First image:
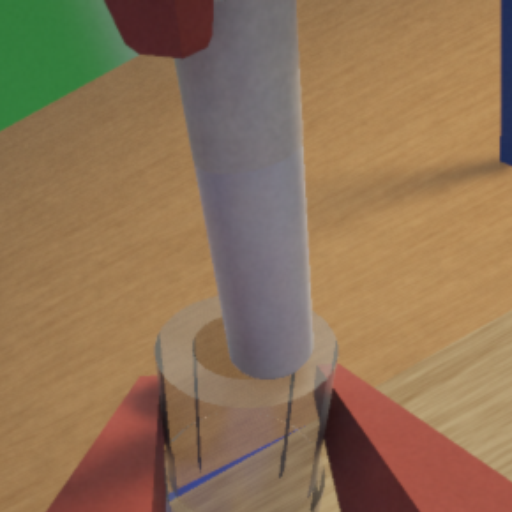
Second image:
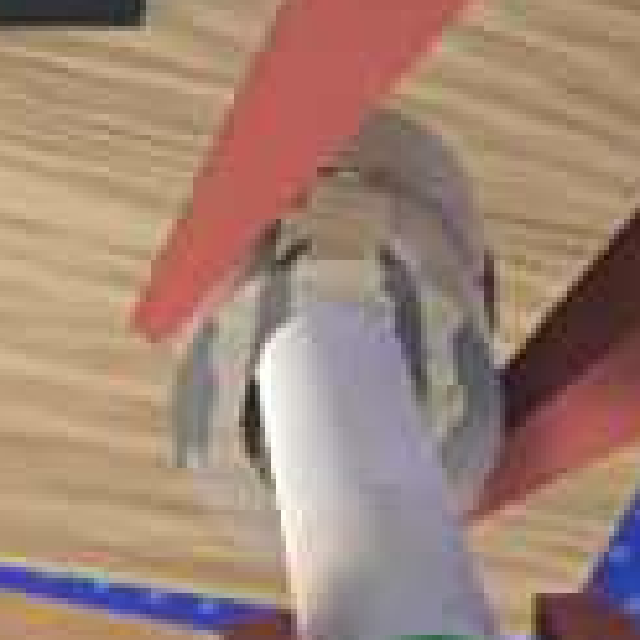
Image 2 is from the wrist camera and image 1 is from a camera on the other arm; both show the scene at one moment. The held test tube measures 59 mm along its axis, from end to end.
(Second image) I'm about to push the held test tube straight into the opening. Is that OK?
Not yet. Swing the held test tube's tail end 7.0° to the left and 4.6° nearer to the camera, pivoting on its leading end. Move the held test tube 4.8 mm further from the camera. Then guide it straight in.
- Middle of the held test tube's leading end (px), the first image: (271, 353)
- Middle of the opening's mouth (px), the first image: (244, 344)
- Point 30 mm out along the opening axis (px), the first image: (251, 126)
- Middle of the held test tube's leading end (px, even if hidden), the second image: (331, 369)
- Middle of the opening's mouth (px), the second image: (335, 423)
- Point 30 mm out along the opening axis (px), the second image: (330, 601)
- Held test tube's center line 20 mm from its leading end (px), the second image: (362, 496)
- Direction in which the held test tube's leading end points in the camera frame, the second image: [-0.06, -0.59, 0.80]
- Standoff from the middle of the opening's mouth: 0.9 mm
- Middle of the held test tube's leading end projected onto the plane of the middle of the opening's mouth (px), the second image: (331, 365)
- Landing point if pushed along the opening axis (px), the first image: (271, 358)
